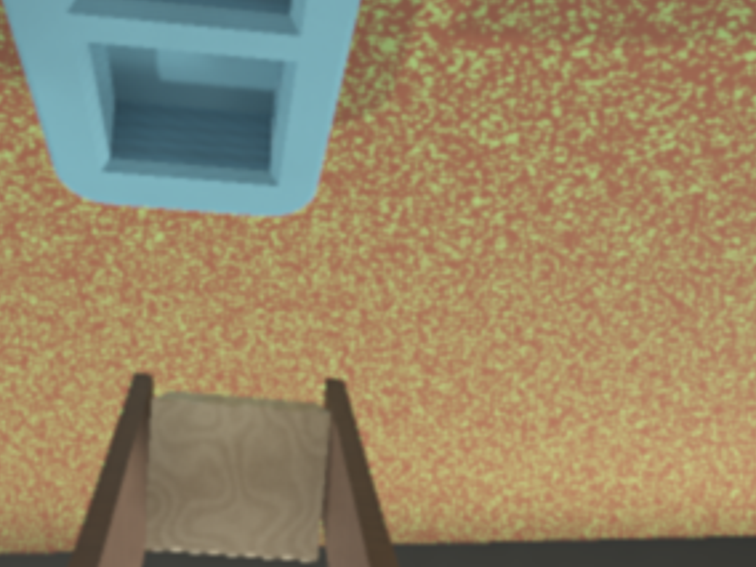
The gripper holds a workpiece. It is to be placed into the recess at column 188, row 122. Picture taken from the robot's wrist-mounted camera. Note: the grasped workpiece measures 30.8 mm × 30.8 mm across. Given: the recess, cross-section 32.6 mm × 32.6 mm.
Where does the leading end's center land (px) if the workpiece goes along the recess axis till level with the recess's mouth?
[252, 173]
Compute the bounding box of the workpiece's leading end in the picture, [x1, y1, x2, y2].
[152, 390, 330, 413]
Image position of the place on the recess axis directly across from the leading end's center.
[172, 370]
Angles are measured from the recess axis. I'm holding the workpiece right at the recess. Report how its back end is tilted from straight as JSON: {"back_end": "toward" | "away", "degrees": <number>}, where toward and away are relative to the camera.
{"back_end": "away", "degrees": 22}
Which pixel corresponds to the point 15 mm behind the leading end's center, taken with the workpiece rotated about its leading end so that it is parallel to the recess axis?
[239, 477]
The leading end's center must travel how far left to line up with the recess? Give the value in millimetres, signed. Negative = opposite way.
12.9
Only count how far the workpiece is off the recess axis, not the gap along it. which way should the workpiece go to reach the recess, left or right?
left
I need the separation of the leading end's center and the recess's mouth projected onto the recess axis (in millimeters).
48.4
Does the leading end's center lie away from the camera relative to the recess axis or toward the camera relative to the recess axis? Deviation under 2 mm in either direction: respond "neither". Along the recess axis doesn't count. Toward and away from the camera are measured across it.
away
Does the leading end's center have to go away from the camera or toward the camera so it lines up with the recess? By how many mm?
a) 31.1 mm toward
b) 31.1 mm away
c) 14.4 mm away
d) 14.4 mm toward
d
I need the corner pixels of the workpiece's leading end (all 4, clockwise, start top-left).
[152, 398], [170, 390], [317, 402], [330, 413]
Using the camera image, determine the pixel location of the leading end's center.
[243, 400]
